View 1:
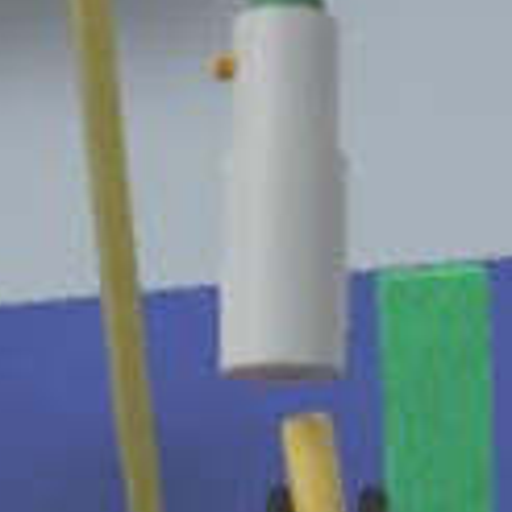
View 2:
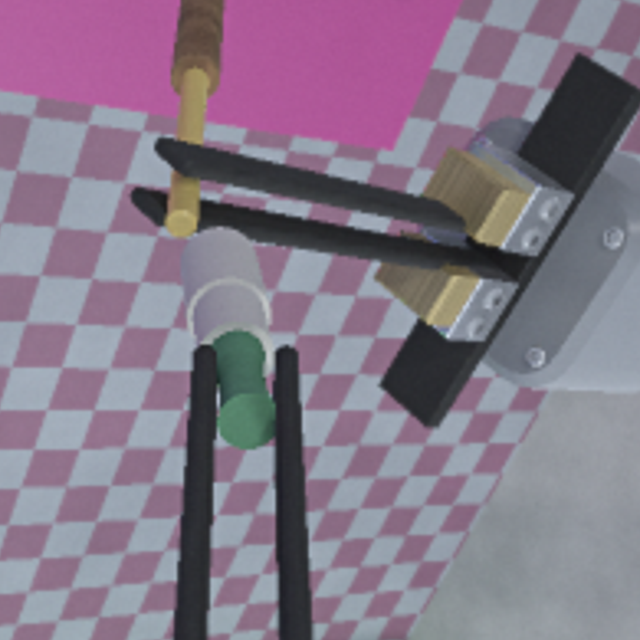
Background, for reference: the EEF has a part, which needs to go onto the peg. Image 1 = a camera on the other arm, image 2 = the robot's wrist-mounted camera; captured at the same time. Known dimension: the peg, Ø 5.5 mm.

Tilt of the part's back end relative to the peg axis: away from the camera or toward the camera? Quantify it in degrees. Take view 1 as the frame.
toward, 1°
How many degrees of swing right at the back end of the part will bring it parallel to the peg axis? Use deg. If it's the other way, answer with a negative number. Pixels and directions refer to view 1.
-9
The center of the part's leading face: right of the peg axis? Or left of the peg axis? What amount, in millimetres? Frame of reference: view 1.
left, 1.7 mm
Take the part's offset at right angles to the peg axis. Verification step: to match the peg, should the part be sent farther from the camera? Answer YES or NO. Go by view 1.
YES
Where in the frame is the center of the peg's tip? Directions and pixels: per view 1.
[305, 417]
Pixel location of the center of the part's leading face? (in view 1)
[283, 375]
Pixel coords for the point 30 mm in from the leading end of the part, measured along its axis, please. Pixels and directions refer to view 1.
[286, 100]
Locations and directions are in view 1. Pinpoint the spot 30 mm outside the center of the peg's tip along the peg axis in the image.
[266, 158]
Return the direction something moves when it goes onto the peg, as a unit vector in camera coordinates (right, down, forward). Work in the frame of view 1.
[0.15, 0.99, -0.08]
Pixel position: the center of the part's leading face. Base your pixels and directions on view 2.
[218, 263]
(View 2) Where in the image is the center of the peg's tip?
[181, 226]
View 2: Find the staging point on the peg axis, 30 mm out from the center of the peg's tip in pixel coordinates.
[172, 315]
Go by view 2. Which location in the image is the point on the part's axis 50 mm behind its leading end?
[243, 391]
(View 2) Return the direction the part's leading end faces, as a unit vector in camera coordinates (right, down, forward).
[-0.09, -0.45, 0.89]
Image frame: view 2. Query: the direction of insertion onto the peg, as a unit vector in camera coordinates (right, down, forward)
[0.00, -0.57, 0.82]
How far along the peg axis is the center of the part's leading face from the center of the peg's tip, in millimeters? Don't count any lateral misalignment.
3.6 mm
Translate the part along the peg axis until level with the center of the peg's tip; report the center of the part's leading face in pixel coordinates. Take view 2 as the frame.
[218, 253]
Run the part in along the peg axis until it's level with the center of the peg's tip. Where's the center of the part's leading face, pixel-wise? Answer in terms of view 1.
[288, 407]
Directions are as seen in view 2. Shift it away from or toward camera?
Toward
